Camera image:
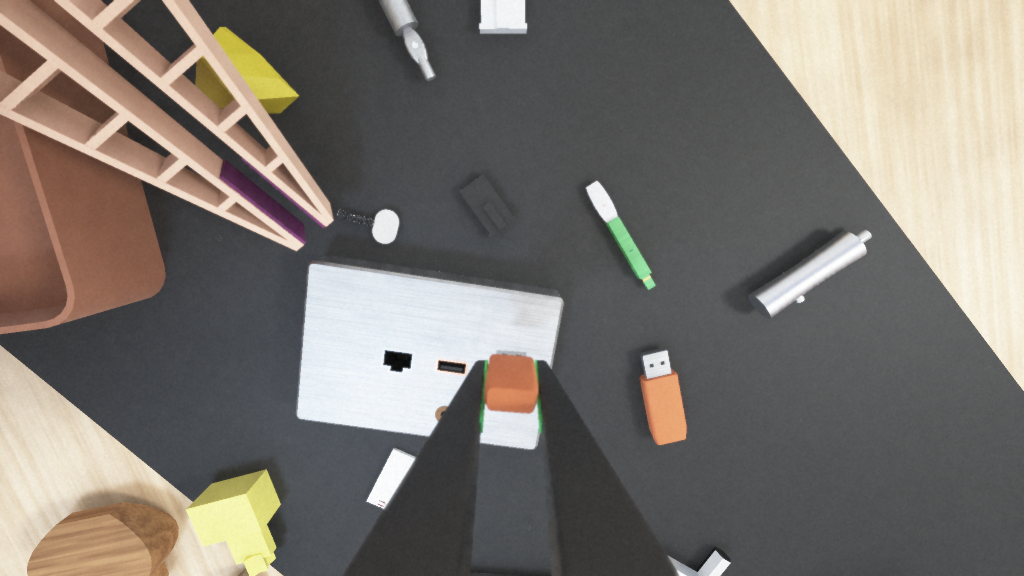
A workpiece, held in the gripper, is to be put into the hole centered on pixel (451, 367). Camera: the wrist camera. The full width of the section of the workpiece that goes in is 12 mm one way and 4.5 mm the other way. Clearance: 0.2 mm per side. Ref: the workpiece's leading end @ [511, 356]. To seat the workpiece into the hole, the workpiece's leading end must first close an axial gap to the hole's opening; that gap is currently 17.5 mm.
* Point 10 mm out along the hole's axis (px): [449, 375]

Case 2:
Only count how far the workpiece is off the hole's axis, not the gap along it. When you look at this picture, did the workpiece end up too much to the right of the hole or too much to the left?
right
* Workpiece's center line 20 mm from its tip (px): [511, 372]
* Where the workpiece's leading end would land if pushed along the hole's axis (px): [509, 342]

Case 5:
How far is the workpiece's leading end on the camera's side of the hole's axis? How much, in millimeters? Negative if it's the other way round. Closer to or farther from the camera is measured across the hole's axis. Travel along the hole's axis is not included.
13.7

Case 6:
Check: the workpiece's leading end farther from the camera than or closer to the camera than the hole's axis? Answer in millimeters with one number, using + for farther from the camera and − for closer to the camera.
-13.7

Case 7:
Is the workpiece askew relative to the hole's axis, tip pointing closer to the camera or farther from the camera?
Farther

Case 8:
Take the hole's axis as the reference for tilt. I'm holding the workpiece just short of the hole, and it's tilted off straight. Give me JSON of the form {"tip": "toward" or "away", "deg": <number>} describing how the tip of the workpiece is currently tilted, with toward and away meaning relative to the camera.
{"tip": "away", "deg": 2.5}
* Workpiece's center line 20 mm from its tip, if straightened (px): [512, 375]

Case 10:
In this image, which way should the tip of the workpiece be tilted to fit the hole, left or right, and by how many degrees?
Left, 1.9 degrees
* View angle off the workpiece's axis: 16.8 degrees
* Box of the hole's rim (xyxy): [436, 359, 466, 374]
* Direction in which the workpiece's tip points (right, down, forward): [0.00, -0.14, 0.99]
